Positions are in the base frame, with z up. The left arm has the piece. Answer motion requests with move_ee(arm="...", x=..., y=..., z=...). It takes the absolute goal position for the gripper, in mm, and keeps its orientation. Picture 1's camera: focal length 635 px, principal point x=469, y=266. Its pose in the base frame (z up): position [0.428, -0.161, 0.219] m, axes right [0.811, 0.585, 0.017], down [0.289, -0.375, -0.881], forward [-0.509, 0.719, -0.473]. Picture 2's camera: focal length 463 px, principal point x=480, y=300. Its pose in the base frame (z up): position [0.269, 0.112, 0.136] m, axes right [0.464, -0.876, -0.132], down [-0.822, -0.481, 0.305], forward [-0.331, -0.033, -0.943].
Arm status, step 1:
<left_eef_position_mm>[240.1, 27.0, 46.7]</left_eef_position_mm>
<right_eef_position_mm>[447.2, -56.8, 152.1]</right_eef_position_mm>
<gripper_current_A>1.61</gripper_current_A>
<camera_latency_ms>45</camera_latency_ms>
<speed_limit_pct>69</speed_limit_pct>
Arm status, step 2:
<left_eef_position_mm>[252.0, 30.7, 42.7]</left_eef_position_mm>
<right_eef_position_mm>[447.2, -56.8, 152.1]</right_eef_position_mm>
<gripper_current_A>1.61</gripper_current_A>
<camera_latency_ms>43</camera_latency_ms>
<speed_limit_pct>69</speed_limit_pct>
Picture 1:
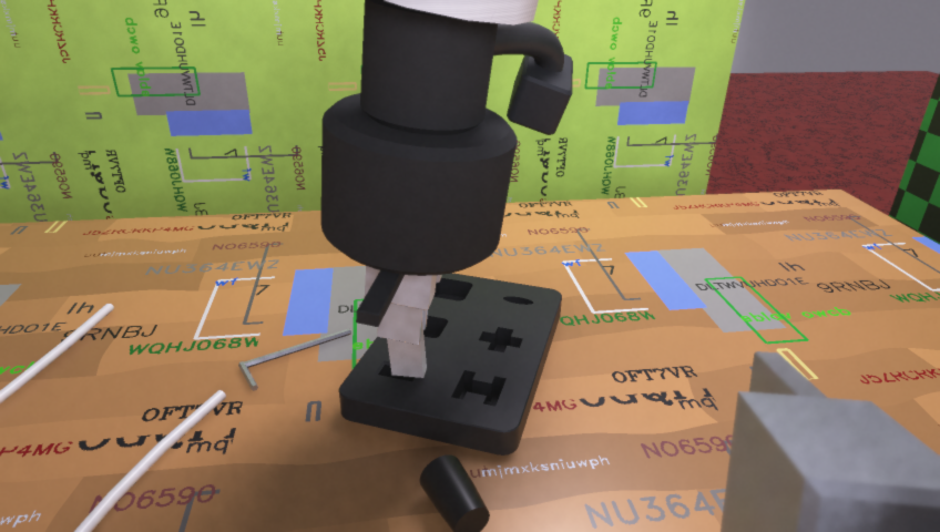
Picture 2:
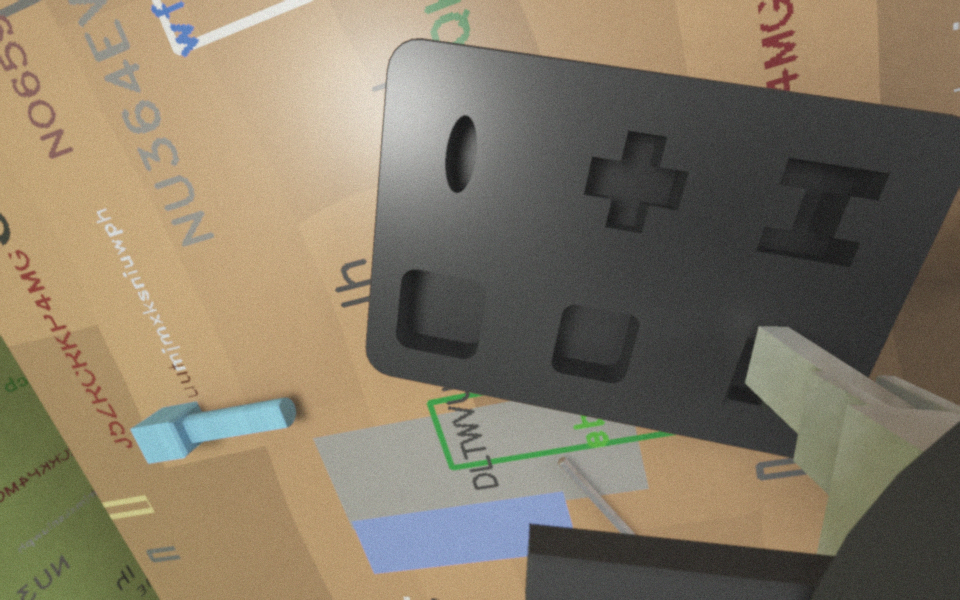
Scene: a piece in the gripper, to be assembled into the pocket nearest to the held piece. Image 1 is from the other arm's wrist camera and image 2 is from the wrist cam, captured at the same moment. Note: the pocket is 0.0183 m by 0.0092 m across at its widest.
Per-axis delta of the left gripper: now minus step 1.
[11.9, 3.7, -4.0]
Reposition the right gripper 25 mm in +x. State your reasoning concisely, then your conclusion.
Now at [447.2, -56.8, 152.1]
Move by [25.0, 0.0, 0.0]
x: 447.2 + 25.0 = 472.2
y: -56.8 + 0.0 = -56.8
z: 152.1 + 0.0 = 152.1
So: move_ee(arm="right", x=472.2, y=-56.8, z=152.1)
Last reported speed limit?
69%
